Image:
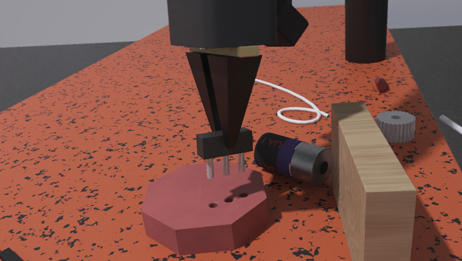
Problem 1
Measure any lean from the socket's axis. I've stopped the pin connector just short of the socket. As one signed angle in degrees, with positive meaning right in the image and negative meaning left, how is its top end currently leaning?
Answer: 3°

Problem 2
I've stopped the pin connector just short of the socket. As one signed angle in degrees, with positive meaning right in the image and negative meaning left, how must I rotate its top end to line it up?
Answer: -3°

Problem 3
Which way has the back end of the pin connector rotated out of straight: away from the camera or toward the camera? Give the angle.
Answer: Away from the camera, 9°

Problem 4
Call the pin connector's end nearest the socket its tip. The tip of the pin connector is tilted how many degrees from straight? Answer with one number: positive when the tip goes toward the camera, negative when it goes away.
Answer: +9°

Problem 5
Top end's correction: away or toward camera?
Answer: toward
